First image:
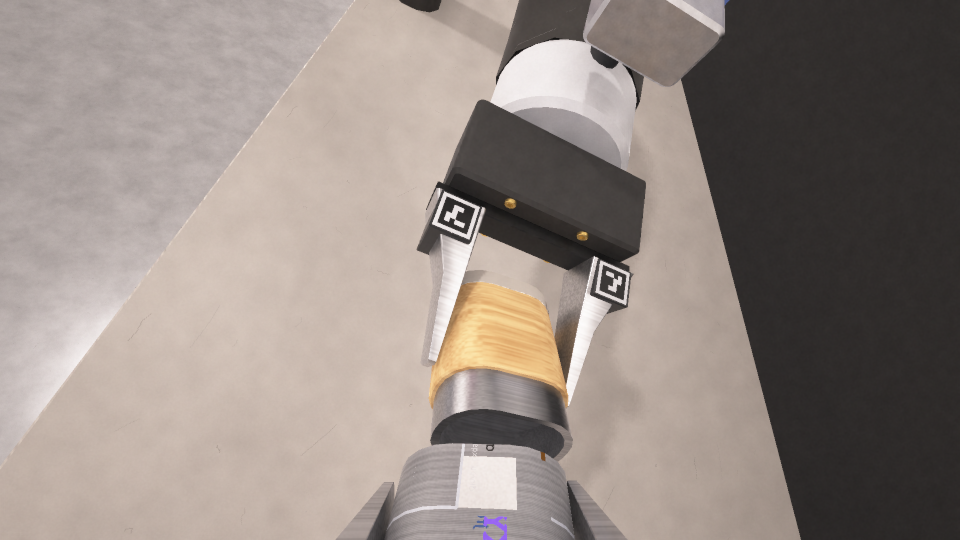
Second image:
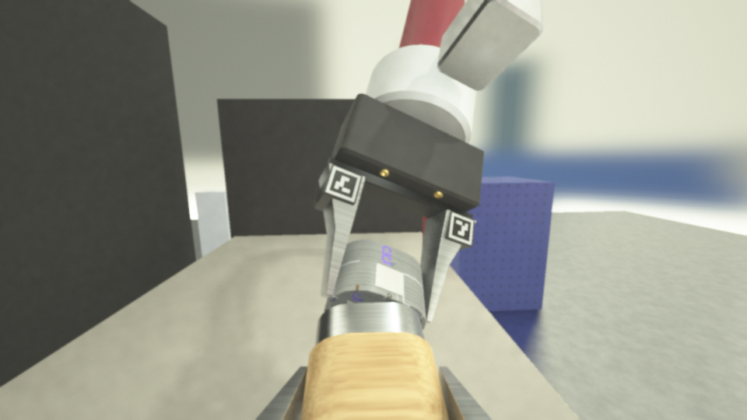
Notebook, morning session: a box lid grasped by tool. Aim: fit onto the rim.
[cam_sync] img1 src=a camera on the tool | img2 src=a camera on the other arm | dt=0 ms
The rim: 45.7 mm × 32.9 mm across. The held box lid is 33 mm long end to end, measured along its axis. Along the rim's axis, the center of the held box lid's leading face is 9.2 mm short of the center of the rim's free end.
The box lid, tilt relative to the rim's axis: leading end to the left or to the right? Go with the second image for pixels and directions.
Left

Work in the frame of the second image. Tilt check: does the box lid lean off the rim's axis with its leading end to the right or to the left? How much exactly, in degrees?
Left, 7°

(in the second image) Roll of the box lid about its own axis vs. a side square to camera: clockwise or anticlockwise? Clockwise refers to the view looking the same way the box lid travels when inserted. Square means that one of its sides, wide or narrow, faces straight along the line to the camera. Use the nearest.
Anticlockwise

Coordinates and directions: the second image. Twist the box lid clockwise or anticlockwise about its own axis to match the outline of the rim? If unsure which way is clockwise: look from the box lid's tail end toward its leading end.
Clockwise

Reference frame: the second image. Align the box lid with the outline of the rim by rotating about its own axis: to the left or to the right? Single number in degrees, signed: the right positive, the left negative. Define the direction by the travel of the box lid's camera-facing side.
-25

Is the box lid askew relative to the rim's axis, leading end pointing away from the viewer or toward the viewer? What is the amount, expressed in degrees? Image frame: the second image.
Away, 4°

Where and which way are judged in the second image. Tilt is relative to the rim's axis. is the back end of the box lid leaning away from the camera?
no

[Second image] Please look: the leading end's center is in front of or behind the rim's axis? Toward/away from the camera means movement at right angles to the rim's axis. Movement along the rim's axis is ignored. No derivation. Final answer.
Behind

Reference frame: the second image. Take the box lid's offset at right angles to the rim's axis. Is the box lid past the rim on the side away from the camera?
Yes

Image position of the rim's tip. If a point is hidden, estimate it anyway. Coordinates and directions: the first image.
[502, 443]

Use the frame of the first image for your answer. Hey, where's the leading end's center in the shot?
[483, 482]

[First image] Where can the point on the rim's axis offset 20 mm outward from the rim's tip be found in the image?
[507, 513]

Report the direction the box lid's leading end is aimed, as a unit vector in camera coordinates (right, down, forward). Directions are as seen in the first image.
[0.06, -0.50, 0.87]

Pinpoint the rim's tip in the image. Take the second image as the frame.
[369, 327]

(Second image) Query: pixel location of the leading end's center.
[375, 319]

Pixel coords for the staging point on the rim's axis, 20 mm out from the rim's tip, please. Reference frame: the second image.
[366, 292]

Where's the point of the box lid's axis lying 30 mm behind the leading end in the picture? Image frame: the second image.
[378, 272]

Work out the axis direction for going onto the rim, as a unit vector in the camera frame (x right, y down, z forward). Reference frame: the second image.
[0.06, 0.54, -0.84]

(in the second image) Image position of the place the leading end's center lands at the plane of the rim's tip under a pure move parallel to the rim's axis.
[376, 336]

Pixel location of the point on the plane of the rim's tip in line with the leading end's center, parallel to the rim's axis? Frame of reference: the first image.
[482, 452]
